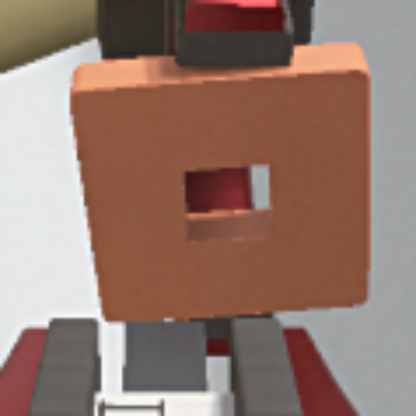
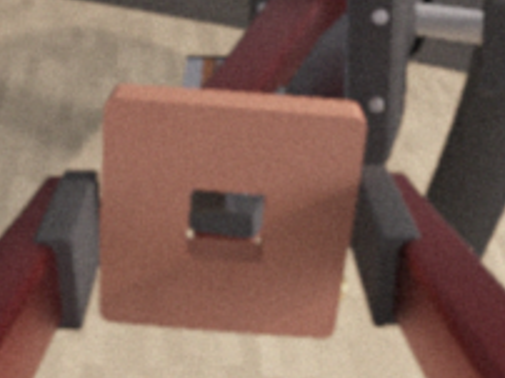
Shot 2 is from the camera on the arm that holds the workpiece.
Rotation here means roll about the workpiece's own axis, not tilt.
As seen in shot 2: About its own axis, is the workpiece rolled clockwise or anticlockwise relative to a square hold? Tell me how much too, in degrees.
Clockwise, 5°
